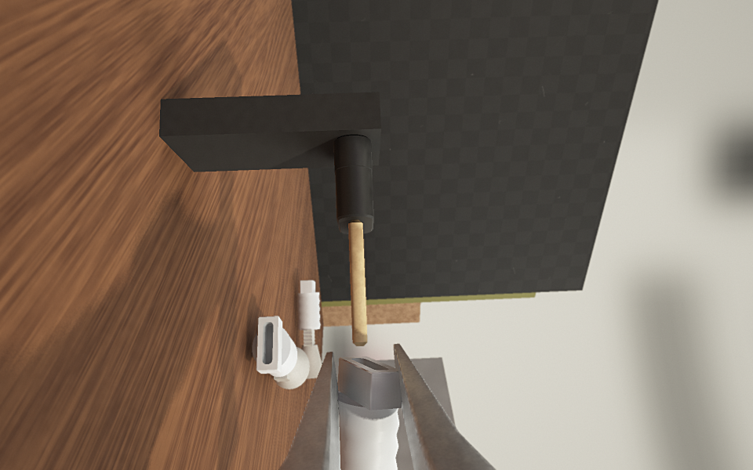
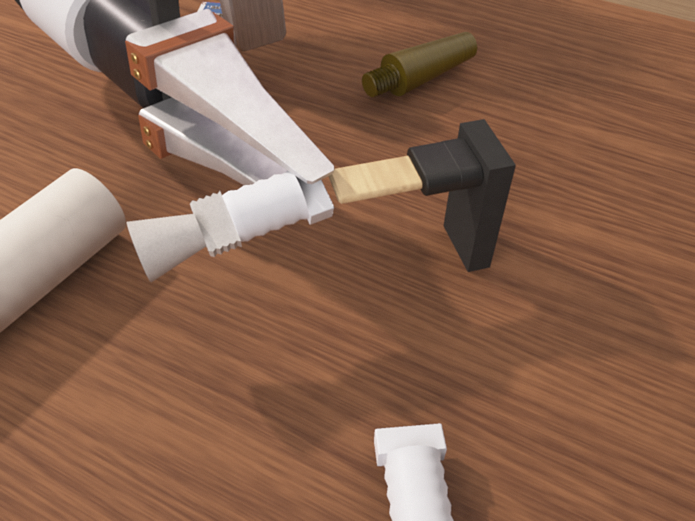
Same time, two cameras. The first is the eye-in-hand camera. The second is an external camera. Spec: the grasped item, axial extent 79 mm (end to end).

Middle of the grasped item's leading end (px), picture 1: (369, 363)
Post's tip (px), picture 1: (360, 346)
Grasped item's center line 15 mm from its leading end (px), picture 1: (366, 413)
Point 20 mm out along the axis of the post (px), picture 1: (363, 414)
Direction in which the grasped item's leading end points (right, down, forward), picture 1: [0.05, -1.00, 0.06]
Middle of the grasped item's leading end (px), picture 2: (321, 185)
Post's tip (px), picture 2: (333, 186)
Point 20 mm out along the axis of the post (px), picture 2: (287, 195)
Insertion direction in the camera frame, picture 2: [0.96, -0.20, 0.19]
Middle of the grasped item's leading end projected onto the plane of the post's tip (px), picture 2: (333, 183)
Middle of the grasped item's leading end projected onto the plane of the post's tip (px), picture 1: (368, 345)
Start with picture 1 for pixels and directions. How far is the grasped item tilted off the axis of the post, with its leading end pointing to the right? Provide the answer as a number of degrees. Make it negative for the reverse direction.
+5
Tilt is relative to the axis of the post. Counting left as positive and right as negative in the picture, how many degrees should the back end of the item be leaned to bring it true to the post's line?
-5°
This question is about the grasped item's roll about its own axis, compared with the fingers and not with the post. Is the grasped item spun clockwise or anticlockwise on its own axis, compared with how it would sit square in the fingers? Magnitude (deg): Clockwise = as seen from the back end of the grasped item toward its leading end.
23° clockwise
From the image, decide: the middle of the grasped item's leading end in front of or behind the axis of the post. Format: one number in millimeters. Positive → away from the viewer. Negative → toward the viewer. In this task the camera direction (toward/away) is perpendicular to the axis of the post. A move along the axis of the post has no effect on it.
+0.7
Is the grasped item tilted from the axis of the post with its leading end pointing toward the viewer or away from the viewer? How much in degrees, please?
8° toward
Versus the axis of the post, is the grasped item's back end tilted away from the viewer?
Yes
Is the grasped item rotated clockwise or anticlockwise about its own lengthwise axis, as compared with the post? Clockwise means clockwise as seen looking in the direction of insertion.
Clockwise
